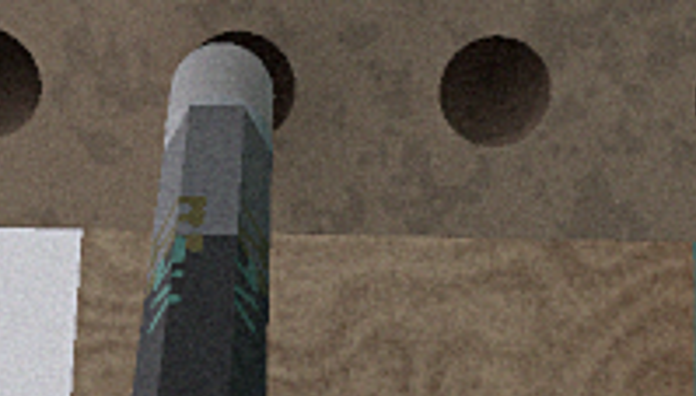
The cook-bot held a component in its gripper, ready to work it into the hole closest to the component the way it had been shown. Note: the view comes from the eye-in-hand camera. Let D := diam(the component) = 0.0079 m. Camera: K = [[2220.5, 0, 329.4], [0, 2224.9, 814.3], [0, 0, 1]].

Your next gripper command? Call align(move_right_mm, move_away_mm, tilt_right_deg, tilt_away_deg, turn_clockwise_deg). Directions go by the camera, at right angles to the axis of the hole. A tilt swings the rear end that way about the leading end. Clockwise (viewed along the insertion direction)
align(1.2, -0.4, -3, 1, 0)

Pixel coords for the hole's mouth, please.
(239,87)

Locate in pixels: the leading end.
(222,90)

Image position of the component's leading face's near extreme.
(230,53)

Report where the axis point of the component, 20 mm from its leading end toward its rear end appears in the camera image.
(215,187)

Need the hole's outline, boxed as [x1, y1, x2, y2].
[184, 31, 295, 141]

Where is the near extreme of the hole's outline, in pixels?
(251,32)

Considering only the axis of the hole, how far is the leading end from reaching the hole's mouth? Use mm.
0 mm

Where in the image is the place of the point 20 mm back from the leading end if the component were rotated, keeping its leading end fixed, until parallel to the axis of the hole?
(202,187)

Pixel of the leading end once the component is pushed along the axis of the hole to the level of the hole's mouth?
(223,89)
